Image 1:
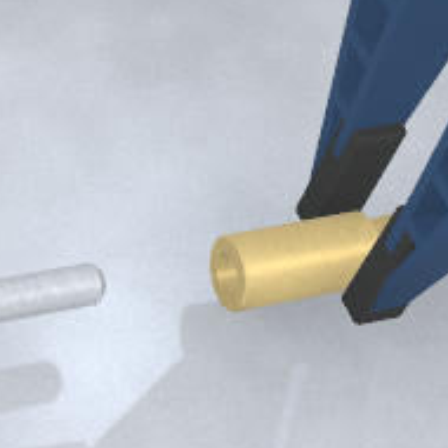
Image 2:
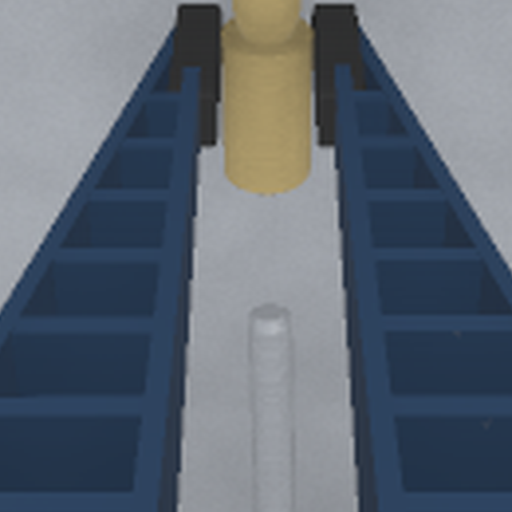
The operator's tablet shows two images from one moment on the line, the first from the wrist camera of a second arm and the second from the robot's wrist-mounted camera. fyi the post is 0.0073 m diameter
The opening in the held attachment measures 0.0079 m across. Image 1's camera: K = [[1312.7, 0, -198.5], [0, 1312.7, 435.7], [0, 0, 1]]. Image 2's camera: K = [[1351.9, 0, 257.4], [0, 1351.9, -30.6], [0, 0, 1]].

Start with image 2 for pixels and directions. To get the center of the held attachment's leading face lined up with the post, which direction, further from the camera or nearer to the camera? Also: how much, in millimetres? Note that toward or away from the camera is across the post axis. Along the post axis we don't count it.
4.4 mm nearer
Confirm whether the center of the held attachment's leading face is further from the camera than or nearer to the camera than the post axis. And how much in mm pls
4.4 mm further
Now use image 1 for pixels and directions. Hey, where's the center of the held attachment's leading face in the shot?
(227, 274)
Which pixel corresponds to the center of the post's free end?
(100, 282)
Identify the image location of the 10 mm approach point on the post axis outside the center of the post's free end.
(154, 272)
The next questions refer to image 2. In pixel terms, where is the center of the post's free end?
(269, 312)
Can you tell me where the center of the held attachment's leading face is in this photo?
(267, 169)
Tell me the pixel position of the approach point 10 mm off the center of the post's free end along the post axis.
(268, 262)
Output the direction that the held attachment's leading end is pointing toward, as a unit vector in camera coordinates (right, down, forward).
[0.01, 0.88, 0.47]
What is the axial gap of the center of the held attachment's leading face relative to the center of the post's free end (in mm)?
24.9
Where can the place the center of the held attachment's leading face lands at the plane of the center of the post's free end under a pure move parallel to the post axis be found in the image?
(270, 295)
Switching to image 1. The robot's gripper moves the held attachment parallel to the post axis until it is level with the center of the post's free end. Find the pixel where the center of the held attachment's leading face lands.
(94, 298)
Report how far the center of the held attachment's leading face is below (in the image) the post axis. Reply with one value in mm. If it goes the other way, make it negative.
2.6
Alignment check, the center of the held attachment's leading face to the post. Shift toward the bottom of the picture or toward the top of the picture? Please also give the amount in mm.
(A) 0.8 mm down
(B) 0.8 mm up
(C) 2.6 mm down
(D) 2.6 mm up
D
